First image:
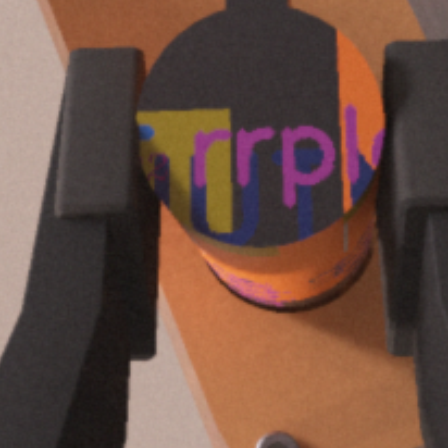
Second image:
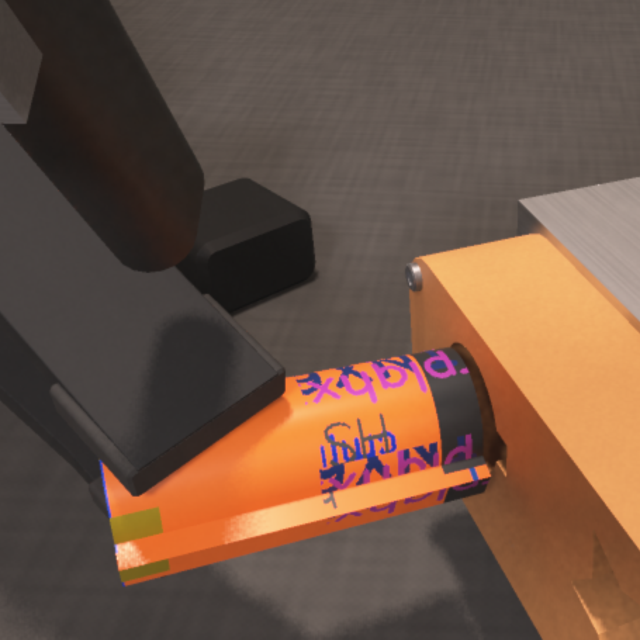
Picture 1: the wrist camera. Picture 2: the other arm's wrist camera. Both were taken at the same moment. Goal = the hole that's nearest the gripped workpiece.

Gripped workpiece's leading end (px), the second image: [458, 410]

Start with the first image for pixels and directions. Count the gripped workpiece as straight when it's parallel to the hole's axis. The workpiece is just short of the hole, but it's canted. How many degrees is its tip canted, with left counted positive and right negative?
-2°

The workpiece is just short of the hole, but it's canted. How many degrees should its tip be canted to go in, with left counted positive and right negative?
+2°

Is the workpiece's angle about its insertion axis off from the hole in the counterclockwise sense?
No.
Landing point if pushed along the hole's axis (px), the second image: [471, 406]
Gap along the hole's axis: 2.3 mm
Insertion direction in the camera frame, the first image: [0.04, 0.32, 0.95]
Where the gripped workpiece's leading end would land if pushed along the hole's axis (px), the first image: [285, 220]
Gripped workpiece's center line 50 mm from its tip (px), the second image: [144, 479]
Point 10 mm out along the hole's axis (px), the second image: [415, 422]

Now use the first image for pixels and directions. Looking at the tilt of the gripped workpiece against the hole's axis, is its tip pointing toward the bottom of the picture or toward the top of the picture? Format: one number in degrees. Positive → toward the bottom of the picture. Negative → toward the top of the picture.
-2

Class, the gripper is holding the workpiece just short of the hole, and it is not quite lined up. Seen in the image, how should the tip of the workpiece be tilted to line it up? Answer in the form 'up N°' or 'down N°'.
down 2°
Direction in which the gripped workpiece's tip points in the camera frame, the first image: [0.08, 0.29, 0.95]
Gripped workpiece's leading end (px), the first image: [285, 216]
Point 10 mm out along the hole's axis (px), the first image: [287, 205]
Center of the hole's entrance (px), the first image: [287, 220]
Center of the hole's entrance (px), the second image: [470, 407]
